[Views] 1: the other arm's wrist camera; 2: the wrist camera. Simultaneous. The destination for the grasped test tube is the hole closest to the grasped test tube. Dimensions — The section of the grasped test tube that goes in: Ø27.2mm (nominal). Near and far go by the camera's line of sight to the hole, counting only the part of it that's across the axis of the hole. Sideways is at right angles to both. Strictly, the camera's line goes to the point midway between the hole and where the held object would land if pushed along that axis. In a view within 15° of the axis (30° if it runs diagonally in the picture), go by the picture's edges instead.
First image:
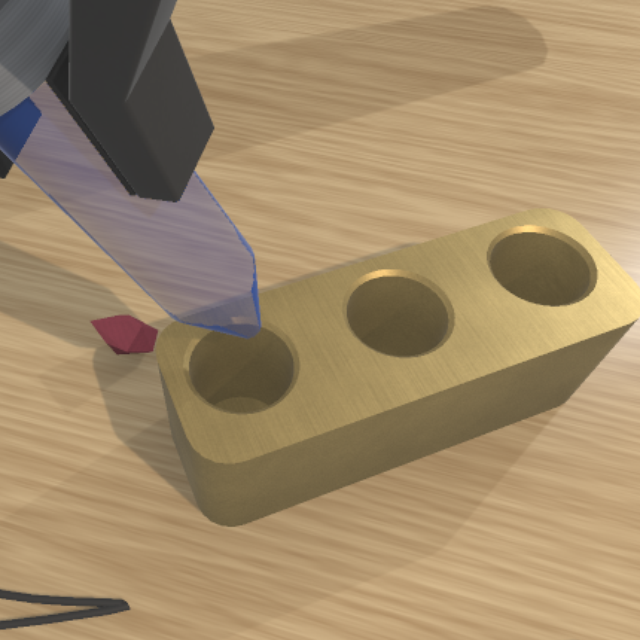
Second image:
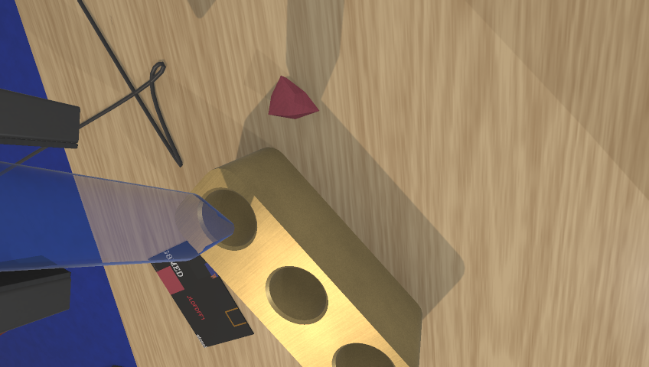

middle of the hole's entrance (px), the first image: (241, 363)
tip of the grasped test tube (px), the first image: (250, 328)
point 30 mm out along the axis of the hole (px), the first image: (241, 298)
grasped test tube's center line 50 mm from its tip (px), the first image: (151, 213)
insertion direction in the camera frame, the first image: [0.02, 0.53, 0.85]
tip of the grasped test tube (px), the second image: (228, 228)
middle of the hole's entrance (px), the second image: (226, 219)
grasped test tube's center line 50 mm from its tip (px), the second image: (124, 223)
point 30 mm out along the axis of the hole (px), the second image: (185, 248)
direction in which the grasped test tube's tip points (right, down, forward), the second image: [0.44, 0.16, 0.88]
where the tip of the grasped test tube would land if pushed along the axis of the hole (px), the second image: (238, 221)
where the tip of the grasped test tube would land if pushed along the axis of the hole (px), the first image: (249, 345)
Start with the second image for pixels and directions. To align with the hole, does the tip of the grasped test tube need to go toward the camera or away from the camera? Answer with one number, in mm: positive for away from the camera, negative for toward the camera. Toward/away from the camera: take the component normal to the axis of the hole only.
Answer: 5.4
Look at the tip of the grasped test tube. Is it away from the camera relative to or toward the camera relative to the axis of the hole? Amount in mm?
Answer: toward, 5.4 mm
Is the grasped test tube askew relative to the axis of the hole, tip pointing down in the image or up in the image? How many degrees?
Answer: down, 26.6°
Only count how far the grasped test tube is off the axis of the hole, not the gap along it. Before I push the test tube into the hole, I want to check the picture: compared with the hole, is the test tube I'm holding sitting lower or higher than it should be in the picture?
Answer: lower
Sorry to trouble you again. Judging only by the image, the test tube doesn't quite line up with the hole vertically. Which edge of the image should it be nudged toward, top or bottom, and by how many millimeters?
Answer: Top, 4.0 mm
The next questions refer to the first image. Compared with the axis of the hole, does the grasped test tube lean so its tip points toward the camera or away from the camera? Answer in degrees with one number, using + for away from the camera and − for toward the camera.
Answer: 0.9
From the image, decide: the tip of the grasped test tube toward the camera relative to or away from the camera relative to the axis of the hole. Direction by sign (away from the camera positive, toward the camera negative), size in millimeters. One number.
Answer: 6.3
